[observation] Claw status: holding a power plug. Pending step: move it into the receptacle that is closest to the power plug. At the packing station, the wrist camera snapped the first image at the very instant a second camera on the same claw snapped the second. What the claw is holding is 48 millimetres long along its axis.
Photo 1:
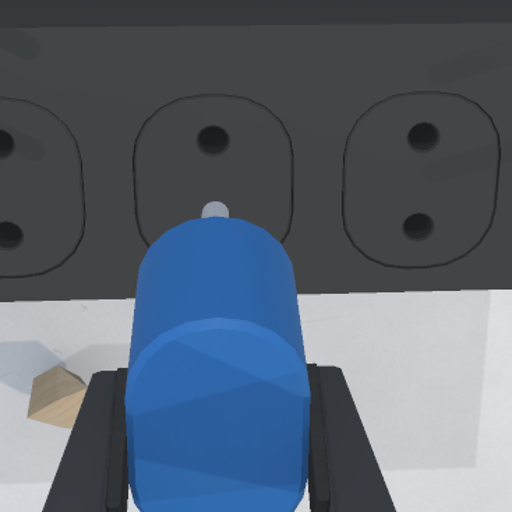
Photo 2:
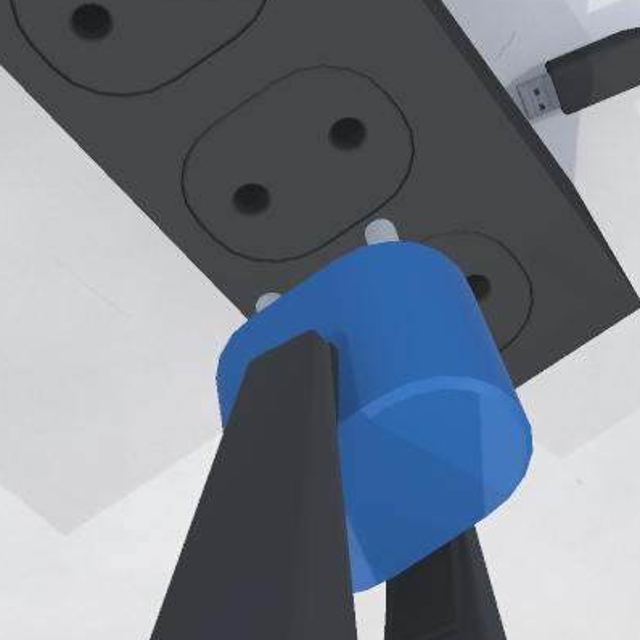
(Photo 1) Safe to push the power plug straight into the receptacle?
Yes. It's lined up and straight, so push it straight in.
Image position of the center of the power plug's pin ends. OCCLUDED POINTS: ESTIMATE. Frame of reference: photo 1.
(215, 263)
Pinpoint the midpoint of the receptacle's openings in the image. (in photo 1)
(214, 187)
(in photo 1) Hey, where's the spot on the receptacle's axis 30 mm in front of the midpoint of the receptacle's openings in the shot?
(214, 267)
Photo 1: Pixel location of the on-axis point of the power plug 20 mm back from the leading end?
(216, 327)
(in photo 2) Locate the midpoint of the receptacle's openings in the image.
(299, 167)
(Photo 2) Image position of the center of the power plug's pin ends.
(324, 267)
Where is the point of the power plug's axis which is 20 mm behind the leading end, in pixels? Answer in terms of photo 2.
(348, 350)
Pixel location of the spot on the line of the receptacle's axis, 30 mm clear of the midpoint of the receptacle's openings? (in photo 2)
(324, 270)
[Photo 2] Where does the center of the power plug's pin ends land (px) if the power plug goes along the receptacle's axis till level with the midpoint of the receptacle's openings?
(300, 168)
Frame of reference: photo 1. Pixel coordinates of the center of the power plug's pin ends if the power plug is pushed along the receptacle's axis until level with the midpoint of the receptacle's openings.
(215, 186)
